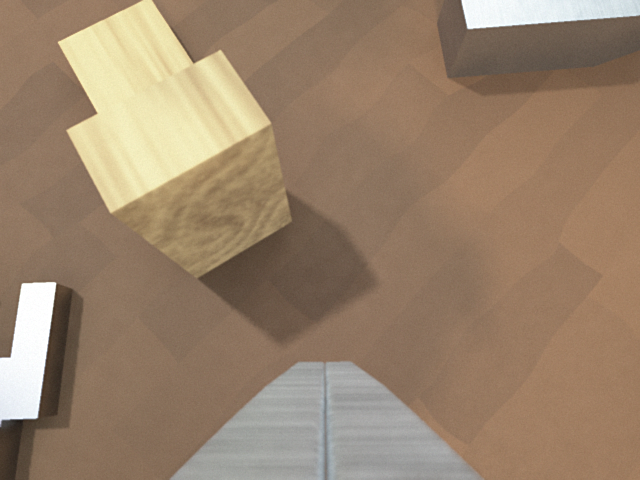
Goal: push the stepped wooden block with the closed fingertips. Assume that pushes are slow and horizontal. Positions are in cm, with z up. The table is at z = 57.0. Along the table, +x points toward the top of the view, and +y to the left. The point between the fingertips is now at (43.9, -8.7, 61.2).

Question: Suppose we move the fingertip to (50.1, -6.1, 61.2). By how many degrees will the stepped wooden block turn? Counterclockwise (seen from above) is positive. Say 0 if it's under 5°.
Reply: 7

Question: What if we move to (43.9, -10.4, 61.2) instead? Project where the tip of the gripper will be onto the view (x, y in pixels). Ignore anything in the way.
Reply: (397, 380)

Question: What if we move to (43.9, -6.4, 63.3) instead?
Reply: (199, 381)

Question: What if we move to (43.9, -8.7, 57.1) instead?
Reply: (323, 379)

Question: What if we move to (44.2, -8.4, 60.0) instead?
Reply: (310, 370)

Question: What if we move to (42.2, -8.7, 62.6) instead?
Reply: (325, 477)

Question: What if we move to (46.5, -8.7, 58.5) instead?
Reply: (324, 291)
